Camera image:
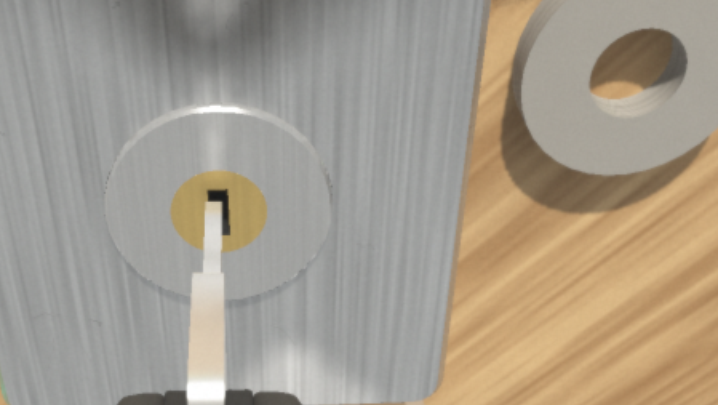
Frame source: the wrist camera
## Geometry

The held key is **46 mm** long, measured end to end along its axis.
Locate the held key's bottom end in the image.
[213, 208]
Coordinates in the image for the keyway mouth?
[218, 212]
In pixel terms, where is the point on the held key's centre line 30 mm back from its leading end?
[210, 362]
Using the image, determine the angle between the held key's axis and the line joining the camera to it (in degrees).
30.1 degrees
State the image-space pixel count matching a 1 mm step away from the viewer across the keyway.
6.8
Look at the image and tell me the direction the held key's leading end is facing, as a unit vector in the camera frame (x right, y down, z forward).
[-0.01, -0.61, 0.80]
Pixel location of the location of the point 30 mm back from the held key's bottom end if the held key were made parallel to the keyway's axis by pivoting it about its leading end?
[212, 372]
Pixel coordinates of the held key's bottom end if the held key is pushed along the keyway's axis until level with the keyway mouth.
[213, 198]
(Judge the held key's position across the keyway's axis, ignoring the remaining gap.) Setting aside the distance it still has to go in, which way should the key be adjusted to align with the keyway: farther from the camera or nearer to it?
Farther
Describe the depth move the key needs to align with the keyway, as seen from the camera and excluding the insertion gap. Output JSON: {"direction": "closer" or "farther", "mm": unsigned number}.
{"direction": "farther", "mm": 2}
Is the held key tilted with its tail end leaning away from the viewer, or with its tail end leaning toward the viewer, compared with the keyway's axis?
Toward
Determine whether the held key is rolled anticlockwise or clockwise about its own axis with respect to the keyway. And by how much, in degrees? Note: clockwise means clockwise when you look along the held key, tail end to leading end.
Clockwise, 1.9 degrees
